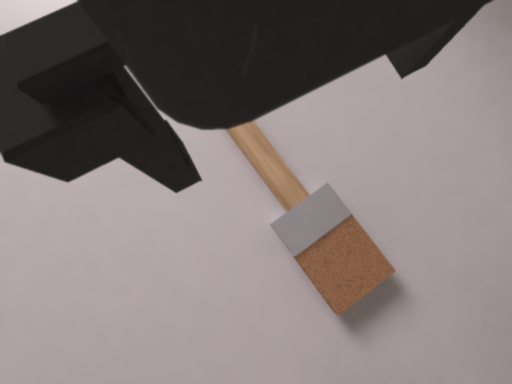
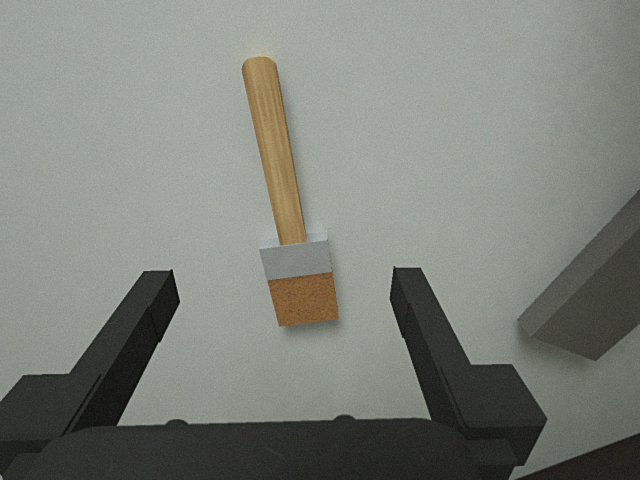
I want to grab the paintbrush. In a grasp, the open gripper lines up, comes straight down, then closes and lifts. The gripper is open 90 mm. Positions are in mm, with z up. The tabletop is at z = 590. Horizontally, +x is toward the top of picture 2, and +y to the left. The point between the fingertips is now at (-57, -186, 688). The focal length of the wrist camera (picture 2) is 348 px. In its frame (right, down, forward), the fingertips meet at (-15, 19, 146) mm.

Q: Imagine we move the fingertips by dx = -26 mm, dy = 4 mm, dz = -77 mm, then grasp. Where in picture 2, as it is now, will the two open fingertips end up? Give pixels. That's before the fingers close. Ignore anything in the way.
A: (217, 247) and (355, 245)

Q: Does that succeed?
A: No.
